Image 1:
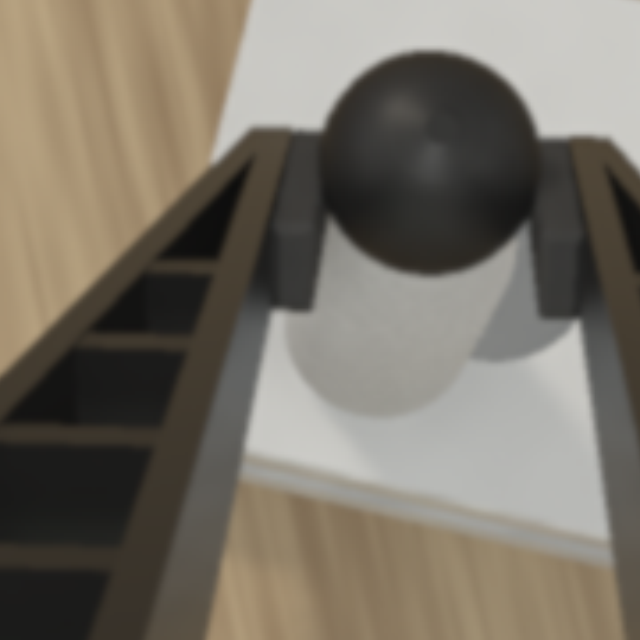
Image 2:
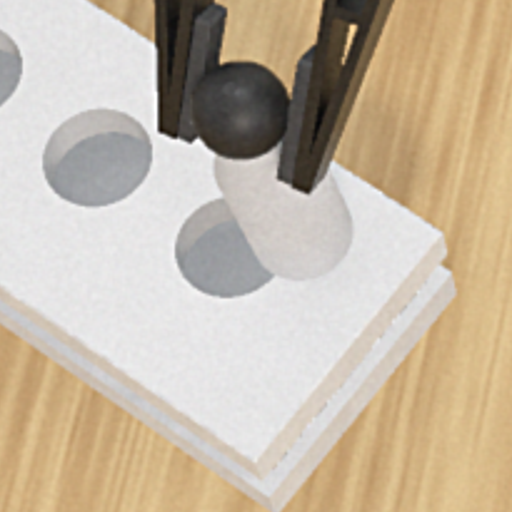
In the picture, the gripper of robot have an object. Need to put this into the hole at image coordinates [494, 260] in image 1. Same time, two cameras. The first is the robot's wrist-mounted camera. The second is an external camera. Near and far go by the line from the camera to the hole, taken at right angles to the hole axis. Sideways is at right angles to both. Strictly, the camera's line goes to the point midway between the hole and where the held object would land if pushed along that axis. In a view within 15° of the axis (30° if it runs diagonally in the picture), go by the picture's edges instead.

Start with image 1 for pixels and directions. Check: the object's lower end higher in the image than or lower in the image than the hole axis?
Lower
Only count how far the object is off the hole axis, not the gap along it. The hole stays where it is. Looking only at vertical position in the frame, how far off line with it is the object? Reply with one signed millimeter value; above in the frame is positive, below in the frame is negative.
-5.3 mm
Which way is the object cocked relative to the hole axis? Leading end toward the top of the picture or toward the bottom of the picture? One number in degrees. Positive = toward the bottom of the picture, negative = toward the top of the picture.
+3
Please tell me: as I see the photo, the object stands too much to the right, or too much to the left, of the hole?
Too much to the left
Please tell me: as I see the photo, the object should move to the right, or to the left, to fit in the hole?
To the right
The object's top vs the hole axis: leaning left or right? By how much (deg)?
3 degrees right
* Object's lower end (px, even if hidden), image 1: (378,325)
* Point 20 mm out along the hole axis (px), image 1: (517,200)
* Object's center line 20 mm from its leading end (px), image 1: (399,259)
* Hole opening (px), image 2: (230,246)
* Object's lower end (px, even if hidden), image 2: (303,234)
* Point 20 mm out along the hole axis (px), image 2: (208,186)
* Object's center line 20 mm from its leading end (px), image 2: (274,177)
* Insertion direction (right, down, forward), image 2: [0.03, 0.41, 0.91]
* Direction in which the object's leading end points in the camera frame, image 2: [0.09, 0.39, 0.92]
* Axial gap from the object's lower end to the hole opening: 0.6 mm
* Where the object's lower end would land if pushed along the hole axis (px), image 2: (304,236)
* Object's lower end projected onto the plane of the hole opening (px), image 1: (378,327)
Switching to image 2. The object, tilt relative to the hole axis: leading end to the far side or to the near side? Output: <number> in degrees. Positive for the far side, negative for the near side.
0
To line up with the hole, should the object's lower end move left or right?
Left
